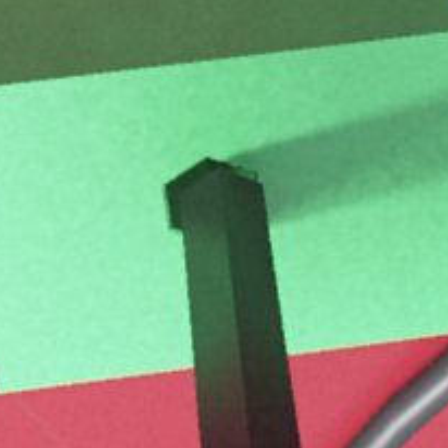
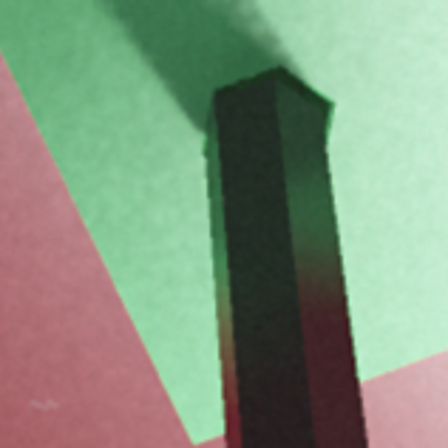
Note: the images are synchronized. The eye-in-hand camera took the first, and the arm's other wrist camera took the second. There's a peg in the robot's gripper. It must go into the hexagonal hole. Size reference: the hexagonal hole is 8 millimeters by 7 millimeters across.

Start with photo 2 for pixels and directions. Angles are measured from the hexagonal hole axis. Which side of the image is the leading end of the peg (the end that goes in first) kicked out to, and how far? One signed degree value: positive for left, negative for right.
-3°
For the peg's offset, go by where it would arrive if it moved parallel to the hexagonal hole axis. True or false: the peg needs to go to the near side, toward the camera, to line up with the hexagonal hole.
False
